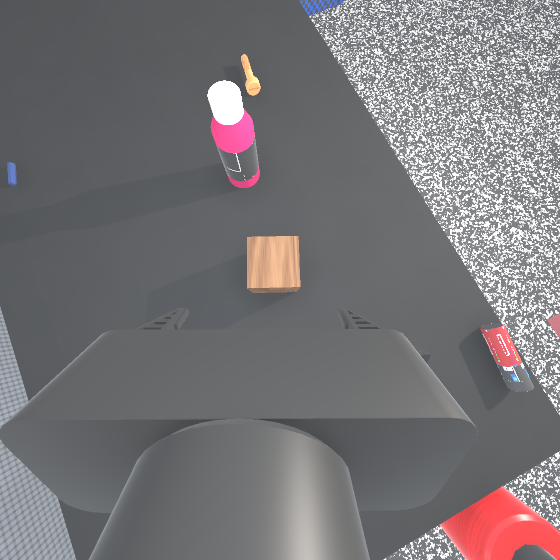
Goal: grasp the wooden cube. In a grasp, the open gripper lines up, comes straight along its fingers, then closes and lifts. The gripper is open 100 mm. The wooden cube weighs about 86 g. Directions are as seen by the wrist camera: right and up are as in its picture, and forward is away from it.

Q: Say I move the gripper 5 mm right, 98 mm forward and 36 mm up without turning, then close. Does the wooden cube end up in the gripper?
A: Yes

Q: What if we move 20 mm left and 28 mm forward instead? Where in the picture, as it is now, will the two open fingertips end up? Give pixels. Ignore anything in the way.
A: (179, 305) and (303, 305)

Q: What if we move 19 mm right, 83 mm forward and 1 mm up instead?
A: (240, 298) and (335, 298)
